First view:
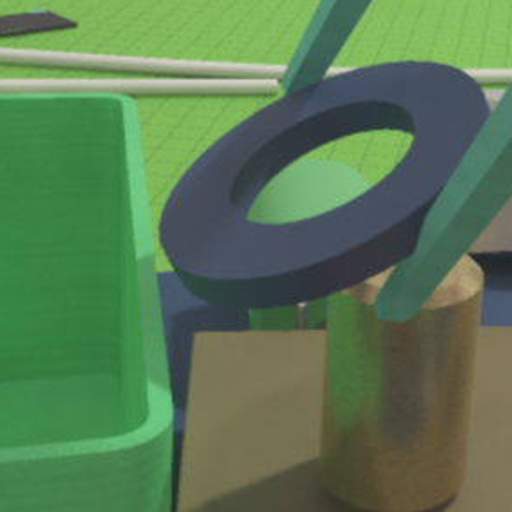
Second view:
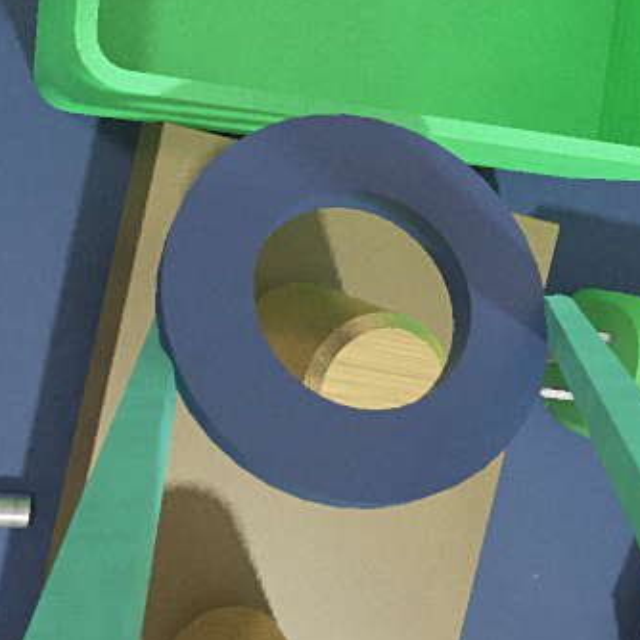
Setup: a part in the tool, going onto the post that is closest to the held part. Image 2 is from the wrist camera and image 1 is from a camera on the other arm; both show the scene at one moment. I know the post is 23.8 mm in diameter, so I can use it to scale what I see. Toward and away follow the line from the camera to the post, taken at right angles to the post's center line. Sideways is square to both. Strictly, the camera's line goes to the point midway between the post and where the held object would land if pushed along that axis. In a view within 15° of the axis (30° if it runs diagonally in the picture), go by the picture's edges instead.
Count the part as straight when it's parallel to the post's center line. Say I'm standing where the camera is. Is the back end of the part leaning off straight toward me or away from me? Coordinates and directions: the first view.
Toward
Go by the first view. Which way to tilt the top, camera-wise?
Away from the camera.
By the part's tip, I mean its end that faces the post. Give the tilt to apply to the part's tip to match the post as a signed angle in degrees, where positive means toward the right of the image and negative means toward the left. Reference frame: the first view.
-24.6°
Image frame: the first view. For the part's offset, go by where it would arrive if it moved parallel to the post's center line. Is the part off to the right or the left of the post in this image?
The left
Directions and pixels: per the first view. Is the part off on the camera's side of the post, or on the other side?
the camera's side
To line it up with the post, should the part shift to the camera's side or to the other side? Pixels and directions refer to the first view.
the other side
